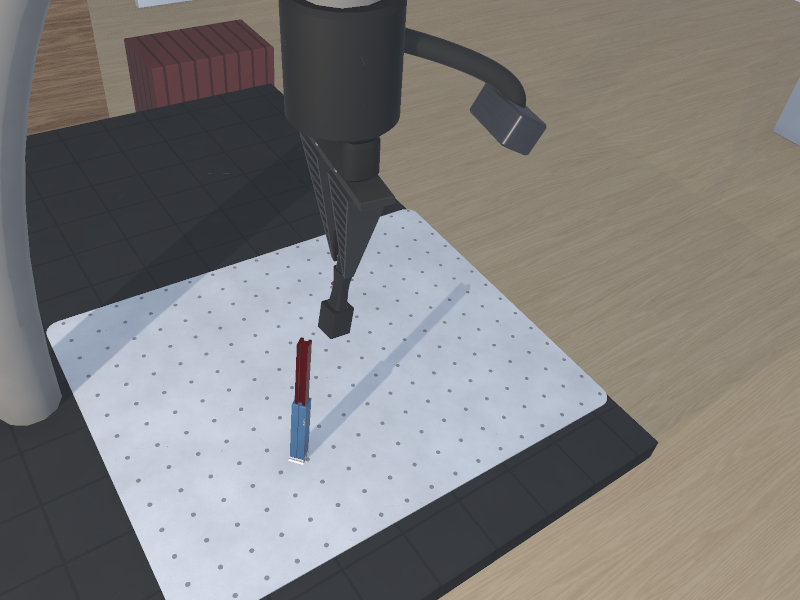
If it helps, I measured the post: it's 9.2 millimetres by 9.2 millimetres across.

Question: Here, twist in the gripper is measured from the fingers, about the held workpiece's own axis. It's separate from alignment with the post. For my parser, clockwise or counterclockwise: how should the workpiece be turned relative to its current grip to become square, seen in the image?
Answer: clockwise
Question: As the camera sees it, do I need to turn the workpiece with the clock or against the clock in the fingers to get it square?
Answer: with
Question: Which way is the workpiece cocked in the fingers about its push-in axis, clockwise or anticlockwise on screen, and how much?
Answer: anticlockwise, 12°
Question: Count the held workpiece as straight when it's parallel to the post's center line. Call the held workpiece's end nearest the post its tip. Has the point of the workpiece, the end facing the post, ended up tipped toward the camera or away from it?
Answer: Toward the camera
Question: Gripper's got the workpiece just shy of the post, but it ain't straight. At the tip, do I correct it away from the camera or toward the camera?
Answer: Away
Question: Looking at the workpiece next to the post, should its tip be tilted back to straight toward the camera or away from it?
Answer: Its tip should be tilted back away from the camera.
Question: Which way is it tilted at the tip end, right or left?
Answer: left
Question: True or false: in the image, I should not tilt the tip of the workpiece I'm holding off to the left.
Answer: True
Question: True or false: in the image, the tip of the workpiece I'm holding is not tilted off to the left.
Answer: False
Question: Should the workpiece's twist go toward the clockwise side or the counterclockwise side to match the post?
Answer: counterclockwise
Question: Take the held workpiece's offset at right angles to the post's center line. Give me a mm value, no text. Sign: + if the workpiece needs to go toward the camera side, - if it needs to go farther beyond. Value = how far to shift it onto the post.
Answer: 11.0
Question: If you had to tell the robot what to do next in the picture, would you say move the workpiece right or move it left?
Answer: I'd say move it left.
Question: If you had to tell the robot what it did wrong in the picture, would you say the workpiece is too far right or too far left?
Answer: I'd say it's too far right.
